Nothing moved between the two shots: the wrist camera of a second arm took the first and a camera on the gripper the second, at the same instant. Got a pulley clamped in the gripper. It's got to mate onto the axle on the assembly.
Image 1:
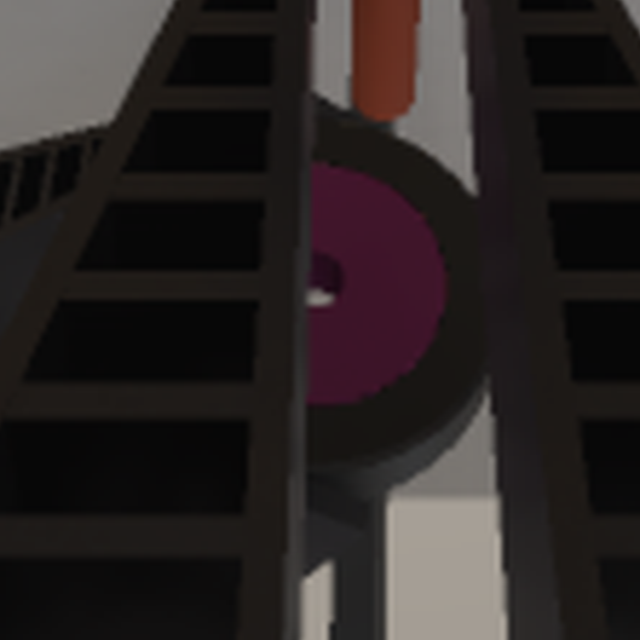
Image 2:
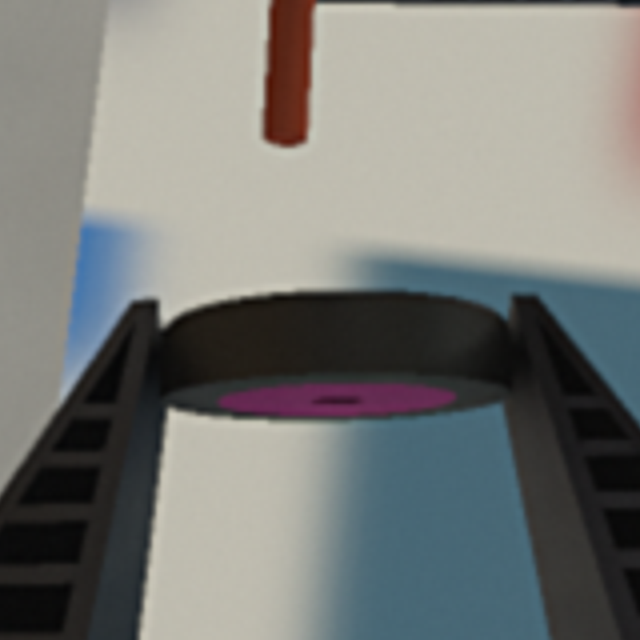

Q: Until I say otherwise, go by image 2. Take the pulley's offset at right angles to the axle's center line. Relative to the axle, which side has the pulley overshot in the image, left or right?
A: Right
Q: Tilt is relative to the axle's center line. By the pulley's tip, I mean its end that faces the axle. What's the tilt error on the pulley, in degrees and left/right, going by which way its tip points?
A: 4° left
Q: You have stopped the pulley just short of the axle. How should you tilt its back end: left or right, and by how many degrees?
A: Left, 4°
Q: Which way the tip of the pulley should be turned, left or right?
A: It should be turned to the right.
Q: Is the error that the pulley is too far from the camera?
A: No
